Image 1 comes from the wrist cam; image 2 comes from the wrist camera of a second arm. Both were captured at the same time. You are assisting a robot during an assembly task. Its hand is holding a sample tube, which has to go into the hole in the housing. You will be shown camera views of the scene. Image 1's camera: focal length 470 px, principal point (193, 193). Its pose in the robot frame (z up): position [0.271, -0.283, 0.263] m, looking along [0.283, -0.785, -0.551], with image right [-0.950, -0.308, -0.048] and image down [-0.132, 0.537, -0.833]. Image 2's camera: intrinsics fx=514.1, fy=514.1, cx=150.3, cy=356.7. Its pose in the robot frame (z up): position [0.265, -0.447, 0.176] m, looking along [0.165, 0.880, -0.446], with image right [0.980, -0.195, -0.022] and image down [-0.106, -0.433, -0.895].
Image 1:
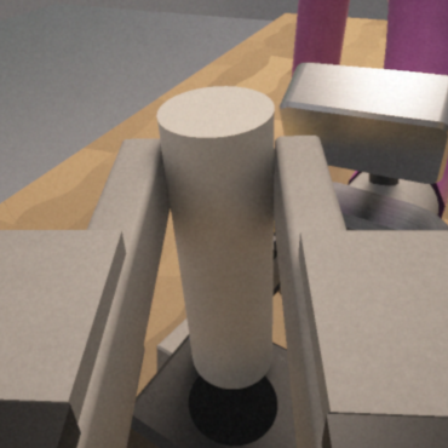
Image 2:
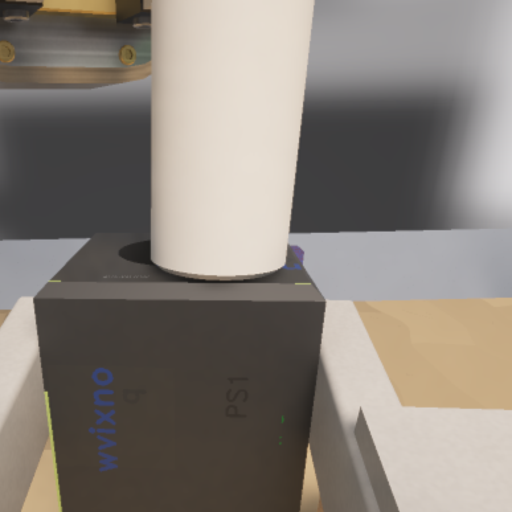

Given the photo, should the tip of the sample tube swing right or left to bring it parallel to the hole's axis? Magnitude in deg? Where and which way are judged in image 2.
right, 1.4°

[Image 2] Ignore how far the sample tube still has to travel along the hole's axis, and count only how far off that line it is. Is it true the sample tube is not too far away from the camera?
Yes

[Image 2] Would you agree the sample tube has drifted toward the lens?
Yes

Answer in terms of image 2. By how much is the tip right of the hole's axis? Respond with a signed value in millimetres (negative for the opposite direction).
6.9
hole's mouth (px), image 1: (232, 400)
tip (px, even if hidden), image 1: (232, 354)
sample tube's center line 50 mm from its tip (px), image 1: (222, 214)
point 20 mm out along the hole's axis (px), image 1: (231, 352)
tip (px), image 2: (216, 264)
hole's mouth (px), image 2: (178, 250)
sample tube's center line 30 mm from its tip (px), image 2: (228, 60)
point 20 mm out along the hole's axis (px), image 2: (178, 137)
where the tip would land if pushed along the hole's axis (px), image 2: (216, 266)
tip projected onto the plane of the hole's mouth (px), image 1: (232, 355)
